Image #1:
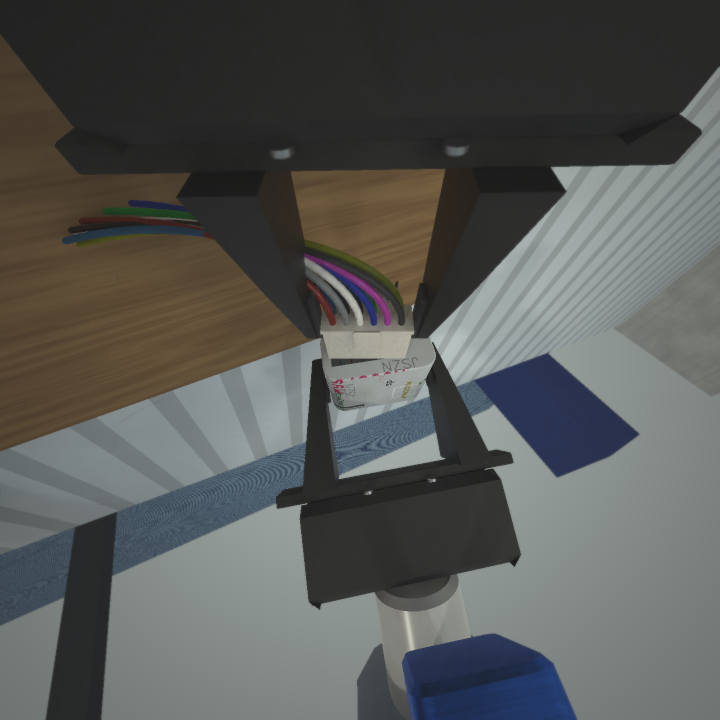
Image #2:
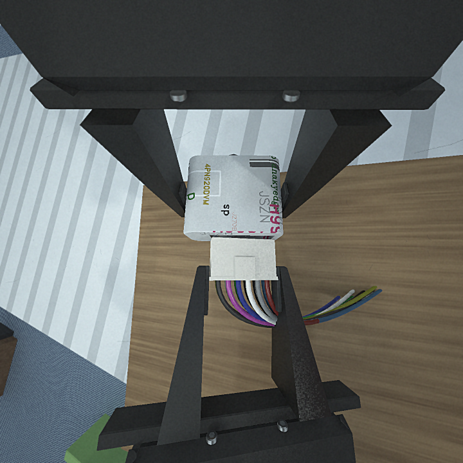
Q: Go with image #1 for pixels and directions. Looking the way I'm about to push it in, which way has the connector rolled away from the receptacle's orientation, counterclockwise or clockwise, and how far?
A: Clockwise, 10.6°.
